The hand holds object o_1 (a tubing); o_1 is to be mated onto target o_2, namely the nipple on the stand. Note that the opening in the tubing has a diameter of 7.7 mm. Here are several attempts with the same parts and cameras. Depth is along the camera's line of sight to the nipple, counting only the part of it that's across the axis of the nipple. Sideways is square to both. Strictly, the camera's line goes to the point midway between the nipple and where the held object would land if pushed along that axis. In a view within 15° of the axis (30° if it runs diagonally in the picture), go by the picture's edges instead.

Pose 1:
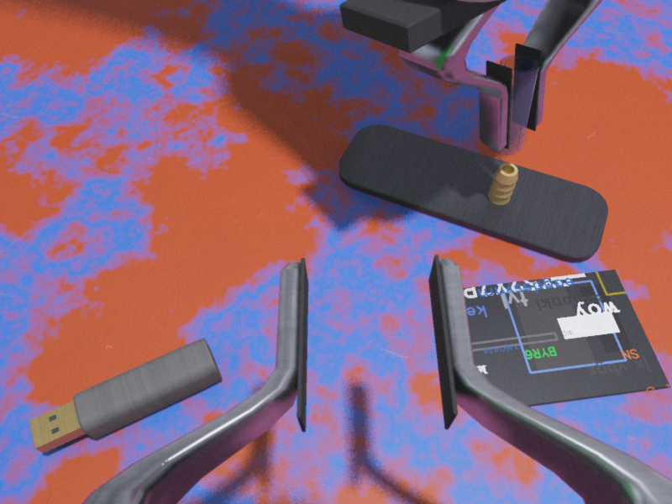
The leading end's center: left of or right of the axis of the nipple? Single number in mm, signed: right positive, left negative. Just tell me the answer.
-3.4
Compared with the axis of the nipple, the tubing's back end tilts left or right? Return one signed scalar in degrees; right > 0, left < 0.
-6
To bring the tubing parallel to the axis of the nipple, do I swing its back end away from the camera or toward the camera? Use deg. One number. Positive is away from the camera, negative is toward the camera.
-8

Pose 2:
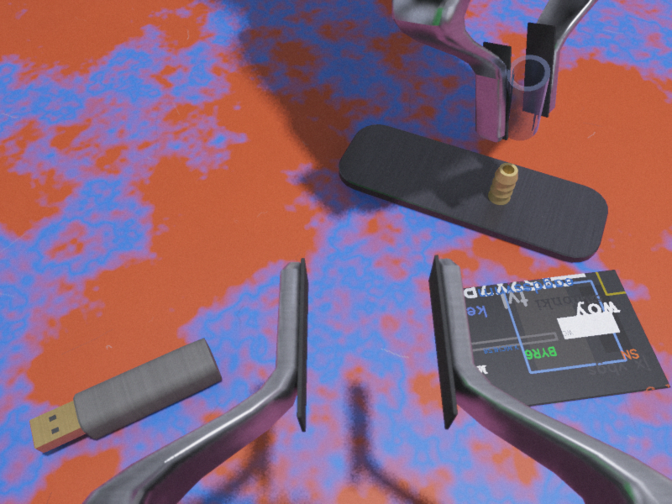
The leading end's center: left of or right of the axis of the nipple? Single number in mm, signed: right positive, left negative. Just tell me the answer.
-1.0
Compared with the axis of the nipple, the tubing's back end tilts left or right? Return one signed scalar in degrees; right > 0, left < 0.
-5
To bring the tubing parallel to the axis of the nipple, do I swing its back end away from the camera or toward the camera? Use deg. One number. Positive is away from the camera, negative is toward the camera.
+20

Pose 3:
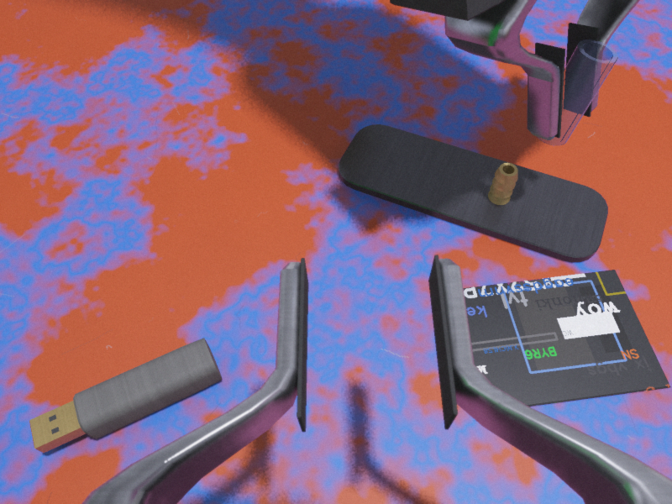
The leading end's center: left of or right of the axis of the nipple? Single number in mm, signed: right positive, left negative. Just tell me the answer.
+7.6
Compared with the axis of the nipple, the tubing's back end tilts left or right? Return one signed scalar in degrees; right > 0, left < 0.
+7
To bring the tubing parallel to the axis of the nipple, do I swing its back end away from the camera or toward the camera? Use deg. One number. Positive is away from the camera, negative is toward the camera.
-8

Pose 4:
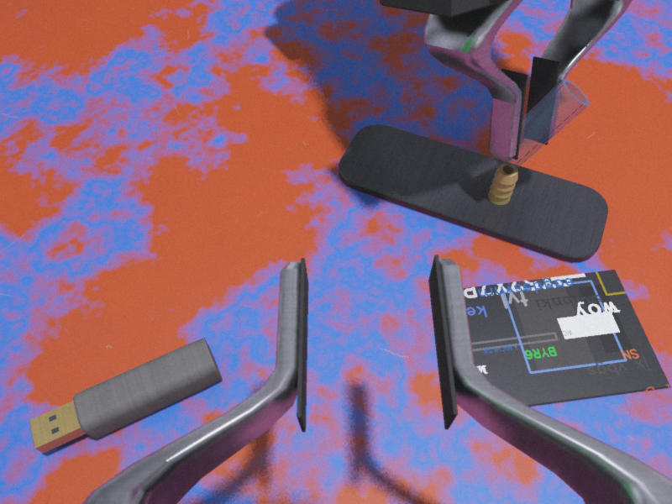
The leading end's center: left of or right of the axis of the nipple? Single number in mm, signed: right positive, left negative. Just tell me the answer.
-2.0
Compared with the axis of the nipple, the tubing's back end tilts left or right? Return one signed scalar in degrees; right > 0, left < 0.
+27
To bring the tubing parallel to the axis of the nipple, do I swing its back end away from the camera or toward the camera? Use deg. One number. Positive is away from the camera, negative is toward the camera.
-20
